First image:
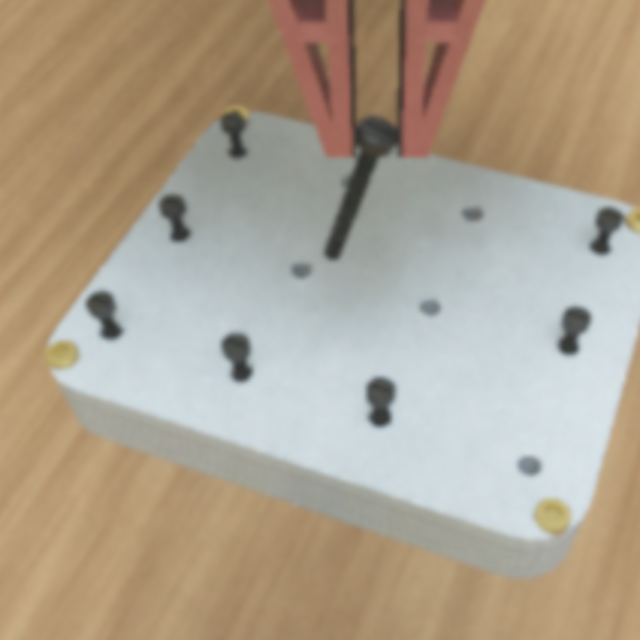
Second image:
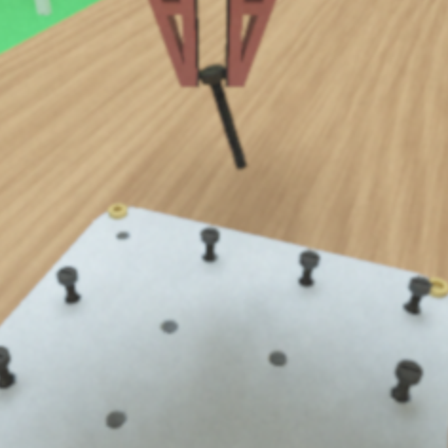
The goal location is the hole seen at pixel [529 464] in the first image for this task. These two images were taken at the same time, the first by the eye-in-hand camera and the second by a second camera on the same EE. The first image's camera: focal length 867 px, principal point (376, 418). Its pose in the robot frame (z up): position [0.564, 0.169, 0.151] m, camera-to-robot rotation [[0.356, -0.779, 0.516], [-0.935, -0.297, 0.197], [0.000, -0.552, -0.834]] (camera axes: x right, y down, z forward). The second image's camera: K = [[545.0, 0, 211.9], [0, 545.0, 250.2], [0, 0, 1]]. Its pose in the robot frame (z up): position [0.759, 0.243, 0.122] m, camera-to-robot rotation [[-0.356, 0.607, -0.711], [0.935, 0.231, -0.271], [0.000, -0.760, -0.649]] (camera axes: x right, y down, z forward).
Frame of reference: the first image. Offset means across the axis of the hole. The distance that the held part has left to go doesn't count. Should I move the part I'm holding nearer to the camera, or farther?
I should move it nearer.

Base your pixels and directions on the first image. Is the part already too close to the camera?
No

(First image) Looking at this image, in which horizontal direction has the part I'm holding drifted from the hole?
To the left.

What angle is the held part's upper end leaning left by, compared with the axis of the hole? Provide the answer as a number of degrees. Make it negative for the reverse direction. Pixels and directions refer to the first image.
-17

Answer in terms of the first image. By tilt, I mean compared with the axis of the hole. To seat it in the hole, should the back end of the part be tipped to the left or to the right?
left
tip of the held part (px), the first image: (331, 254)
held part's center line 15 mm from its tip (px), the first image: (358, 184)
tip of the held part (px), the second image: (241, 166)
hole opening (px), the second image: (122, 235)
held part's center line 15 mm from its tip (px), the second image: (224, 111)
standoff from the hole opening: 34.9 mm
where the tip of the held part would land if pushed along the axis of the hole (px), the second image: (237, 273)
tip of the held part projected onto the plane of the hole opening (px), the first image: (339, 385)

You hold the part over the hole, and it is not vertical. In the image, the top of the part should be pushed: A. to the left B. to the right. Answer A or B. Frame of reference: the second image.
B

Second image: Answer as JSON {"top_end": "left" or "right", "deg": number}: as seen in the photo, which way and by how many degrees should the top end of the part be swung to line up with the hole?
{"top_end": "right", "deg": 17}

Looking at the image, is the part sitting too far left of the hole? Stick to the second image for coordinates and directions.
No
